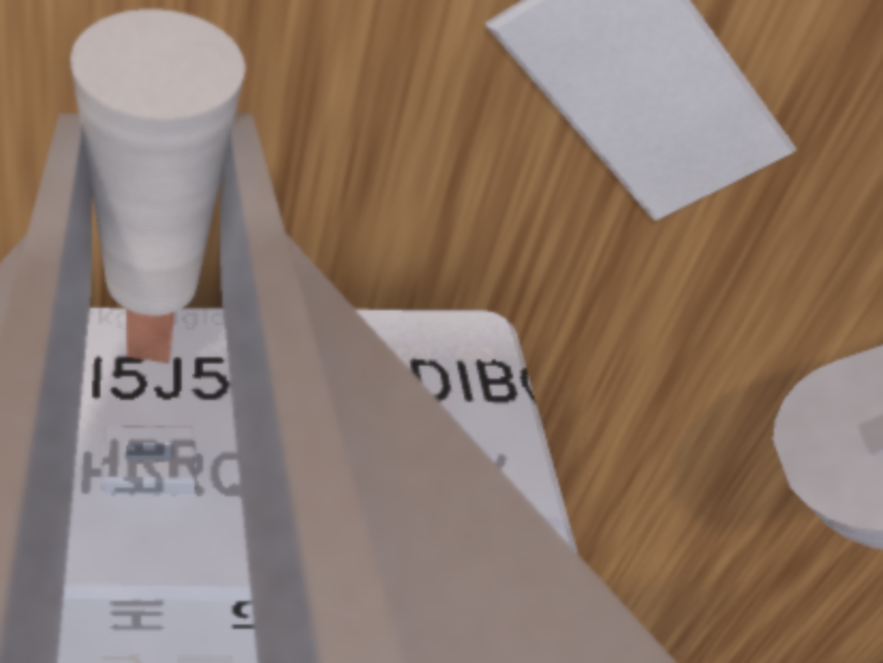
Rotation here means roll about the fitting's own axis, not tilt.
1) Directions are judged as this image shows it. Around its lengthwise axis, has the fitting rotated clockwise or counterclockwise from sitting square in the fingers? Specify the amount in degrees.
clockwise, 11°
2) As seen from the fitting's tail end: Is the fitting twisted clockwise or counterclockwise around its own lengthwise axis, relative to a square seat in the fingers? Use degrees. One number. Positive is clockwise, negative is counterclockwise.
11
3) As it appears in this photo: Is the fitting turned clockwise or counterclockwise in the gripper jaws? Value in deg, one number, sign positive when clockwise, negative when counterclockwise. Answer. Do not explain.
11
